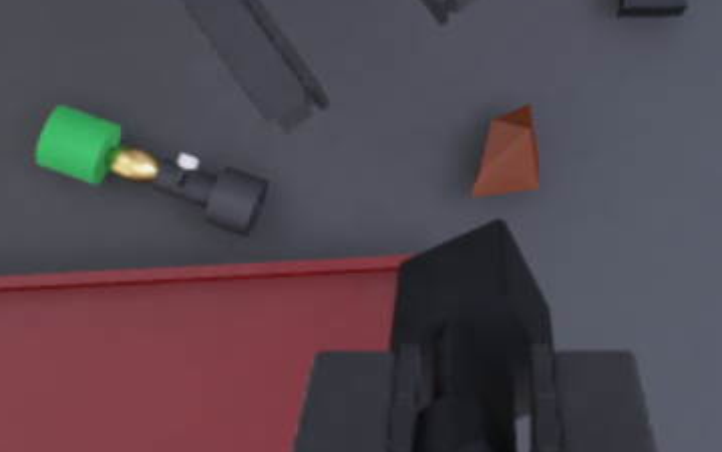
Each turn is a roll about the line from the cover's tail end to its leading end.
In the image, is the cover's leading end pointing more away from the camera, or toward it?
Away

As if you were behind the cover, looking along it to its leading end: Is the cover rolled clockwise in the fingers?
No

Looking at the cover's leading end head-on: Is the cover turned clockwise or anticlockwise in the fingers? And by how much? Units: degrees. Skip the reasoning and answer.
26° clockwise

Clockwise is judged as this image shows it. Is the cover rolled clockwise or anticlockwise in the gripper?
Anticlockwise
